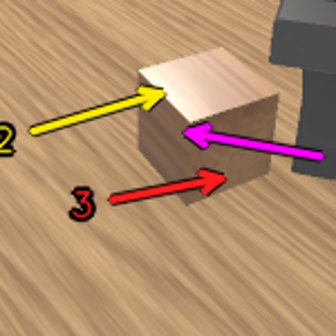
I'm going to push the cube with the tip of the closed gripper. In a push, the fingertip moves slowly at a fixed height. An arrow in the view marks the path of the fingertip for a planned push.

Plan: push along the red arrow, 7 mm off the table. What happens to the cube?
It slides, and turns counterclockwise by about 45° (seen from above).
